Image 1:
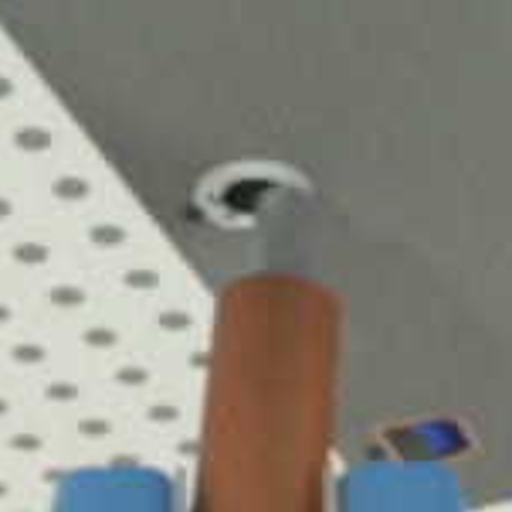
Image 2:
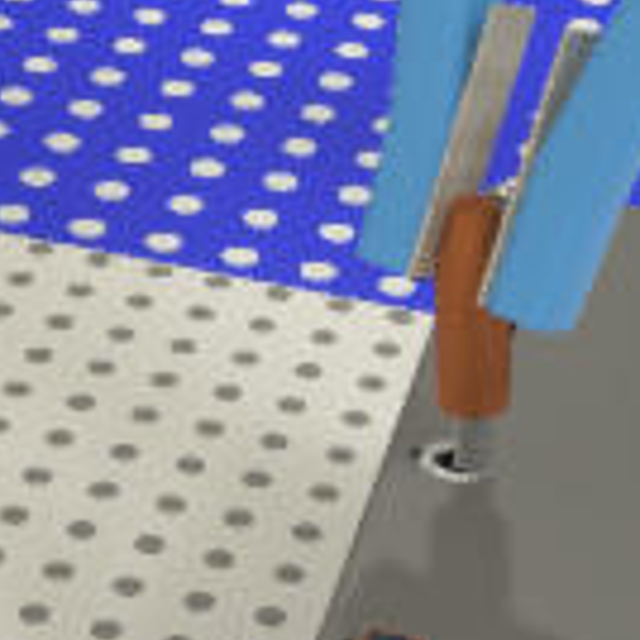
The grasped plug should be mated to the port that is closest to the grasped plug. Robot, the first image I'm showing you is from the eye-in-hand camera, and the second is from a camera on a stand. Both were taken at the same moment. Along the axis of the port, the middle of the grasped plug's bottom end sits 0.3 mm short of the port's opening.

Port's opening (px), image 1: [253, 196]
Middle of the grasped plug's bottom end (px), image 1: [287, 198]
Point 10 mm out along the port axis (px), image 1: [255, 295]
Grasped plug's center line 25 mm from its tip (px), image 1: [263, 463]
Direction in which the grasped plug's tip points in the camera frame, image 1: [0.09, -0.72, 0.68]
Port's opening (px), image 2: [455, 461]
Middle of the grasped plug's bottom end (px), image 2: [472, 466]
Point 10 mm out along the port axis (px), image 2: [461, 403]
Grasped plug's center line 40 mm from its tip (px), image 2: [473, 218]
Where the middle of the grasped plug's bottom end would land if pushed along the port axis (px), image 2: [472, 468]
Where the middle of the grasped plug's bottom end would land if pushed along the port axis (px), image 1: [287, 195]

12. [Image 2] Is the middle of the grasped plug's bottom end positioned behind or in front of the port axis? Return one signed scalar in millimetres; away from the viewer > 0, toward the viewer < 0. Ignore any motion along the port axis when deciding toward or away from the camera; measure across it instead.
-1.4

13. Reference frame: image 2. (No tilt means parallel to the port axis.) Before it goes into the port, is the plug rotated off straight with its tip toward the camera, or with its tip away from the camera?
It's rotated with its tip toward the camera.

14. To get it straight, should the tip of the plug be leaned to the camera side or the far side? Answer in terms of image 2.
Lean it 3° to the far side.

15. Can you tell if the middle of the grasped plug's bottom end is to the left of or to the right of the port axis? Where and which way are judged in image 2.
Right

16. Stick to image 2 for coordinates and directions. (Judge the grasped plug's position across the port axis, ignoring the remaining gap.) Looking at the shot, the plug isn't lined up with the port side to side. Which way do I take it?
Left

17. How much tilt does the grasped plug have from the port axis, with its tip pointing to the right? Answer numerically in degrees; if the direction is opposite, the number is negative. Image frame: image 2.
5

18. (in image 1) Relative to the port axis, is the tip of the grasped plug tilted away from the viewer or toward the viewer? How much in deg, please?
0°
